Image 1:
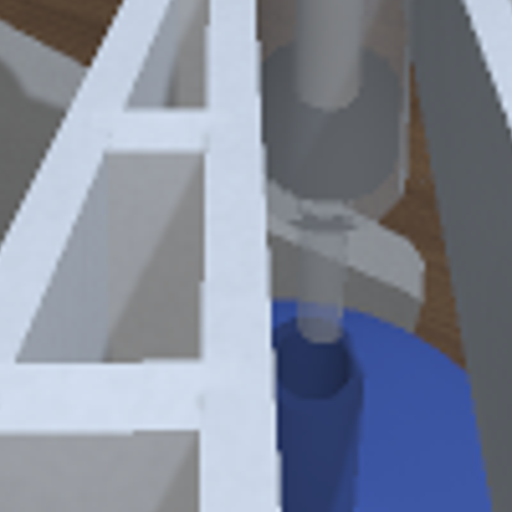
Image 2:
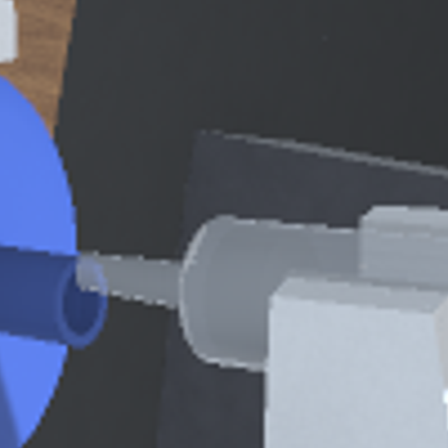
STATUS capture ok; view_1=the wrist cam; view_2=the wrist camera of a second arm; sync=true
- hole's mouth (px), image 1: (312, 363)
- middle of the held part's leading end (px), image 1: (320, 325)
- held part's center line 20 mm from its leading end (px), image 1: (325, 136)
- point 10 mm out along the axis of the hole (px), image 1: (318, 269)
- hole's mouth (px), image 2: (82, 302)
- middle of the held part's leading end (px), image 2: (86, 271)
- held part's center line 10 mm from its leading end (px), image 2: (163, 282)
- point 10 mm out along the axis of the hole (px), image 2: (160, 313)
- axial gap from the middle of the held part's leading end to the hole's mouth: 1 mm
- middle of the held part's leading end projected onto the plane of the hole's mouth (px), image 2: (81, 270)
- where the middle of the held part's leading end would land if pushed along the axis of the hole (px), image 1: (320, 331)
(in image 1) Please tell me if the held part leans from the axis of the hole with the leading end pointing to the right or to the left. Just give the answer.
right
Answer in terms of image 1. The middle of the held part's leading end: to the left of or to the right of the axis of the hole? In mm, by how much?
1 mm right
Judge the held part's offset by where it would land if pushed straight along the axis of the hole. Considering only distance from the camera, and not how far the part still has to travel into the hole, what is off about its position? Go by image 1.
It is too far from the camera
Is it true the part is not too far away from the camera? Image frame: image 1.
No
